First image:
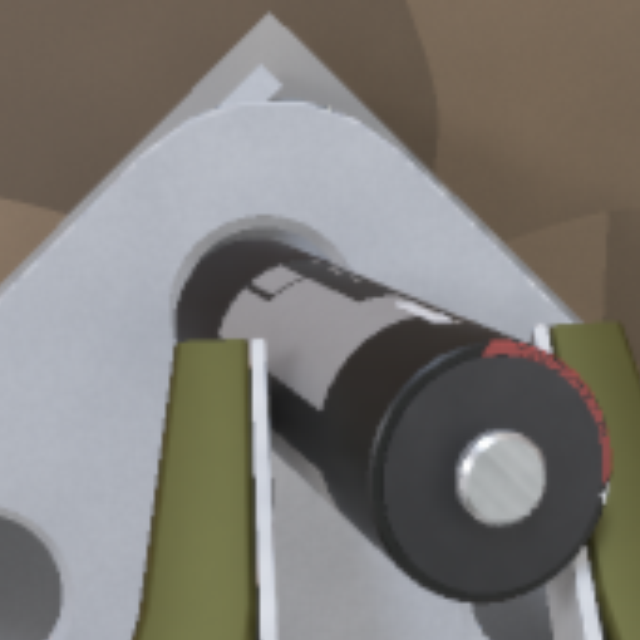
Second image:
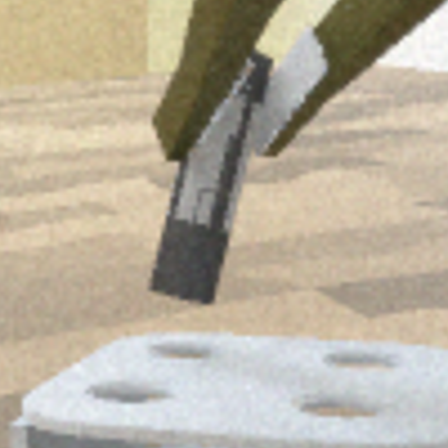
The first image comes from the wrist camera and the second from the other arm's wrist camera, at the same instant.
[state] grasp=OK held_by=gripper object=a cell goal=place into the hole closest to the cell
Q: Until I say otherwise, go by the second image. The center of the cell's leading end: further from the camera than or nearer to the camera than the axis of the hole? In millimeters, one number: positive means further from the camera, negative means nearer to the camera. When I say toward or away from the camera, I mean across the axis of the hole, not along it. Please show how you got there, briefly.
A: Tip at [180, 298], hole at [185, 349]
Gap along the axis ≈ 11.0 mm
Pushed straight in, it lands at [179, 349]
Its miss has a component of 0.4 px further from the camera
Scale that way ≈ 0.94 px/mm
Offset = 0.4 / 0.94 = 0.4 mm
=> 0.4
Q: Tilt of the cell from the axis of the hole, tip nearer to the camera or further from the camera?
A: Nearer
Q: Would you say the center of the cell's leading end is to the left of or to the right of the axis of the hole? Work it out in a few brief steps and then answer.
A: Tip at [180, 298], hole at [185, 349]
Gap along the axis ≈ 11.0 mm
Pushed straight in, it lands at [179, 349]
Its miss has a component of 6.1 px to the left
Scale that way ≈ 4.58 px/mm
Offset = 6.1 / 4.58 = 1.3 mm
=> Left
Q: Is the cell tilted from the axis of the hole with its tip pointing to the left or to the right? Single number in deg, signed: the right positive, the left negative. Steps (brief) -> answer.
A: Tip at [180, 298]
30 mm back along its center line: [215, 153]
If it were straight, that would be at [182, 149]
The difference has a component of 33.9 px to the right
At about 4.86 px/mm, that's 33.9 / 4.86 = 7.0 mm
Its rear end leans asin(7.0 / 30) = 13° that way, so its tip points to the left
=> -13
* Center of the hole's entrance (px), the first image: [264, 310]
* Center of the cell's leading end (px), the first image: [253, 319]
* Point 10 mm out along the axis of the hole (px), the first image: [264, 329]
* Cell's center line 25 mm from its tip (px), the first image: [345, 378]
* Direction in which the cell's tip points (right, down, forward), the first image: [-0.27, -0.03, 0.96]
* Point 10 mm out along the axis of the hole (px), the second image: [186, 303]
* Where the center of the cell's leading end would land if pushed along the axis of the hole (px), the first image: [254, 300]
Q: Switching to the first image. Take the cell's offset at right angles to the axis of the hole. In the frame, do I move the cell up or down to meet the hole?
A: down
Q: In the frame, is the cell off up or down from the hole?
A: up
